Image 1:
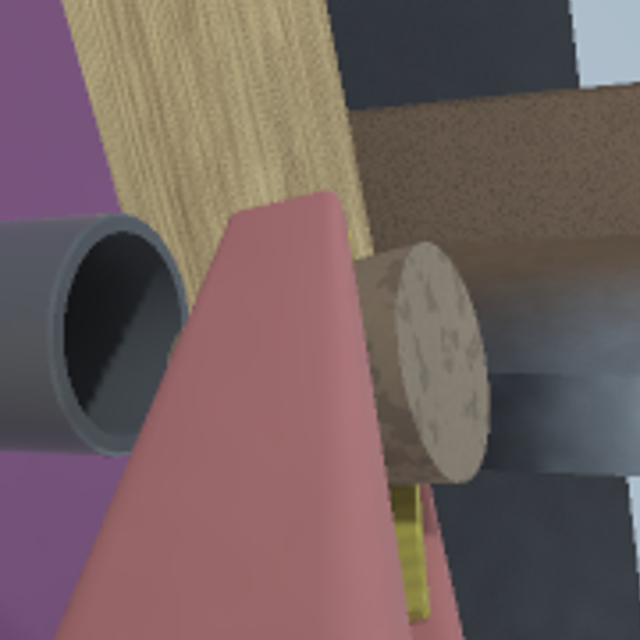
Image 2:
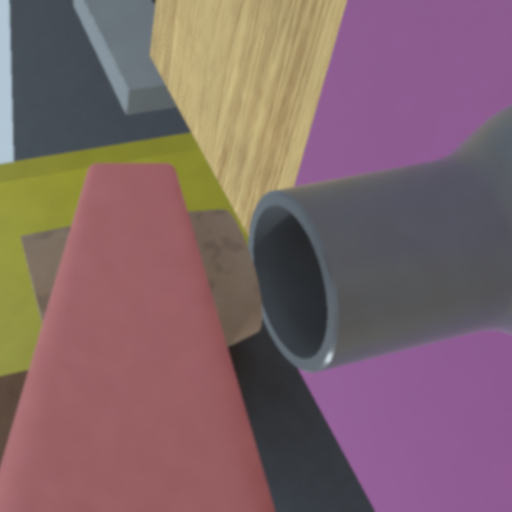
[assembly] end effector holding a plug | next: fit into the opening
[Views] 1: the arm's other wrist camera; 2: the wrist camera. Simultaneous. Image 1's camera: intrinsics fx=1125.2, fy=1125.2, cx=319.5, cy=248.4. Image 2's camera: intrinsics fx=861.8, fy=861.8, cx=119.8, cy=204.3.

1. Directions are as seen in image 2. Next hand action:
Swing the plug's tail end 2.8° toward the top of the picture and 8.0° toward the viewer, pivoting on its leading end. Move the plug 2.8 mm toward the bottom of the picture and 6.1 mm away from the viewer. Then push it straight in.
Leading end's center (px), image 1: (211, 396)
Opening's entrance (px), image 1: (127, 333)
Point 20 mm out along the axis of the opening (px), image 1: (300, 331)
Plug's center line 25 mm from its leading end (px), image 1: (440, 361)
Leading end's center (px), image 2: (238, 270)
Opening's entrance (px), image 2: (287, 281)
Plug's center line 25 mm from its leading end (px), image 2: (47, 321)
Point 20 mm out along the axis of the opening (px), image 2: (148, 311)
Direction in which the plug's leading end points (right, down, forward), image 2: [0.96, -0.24, 0.13]
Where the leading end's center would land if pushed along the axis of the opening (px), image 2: (301, 257)
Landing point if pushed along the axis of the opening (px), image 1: (137, 395)
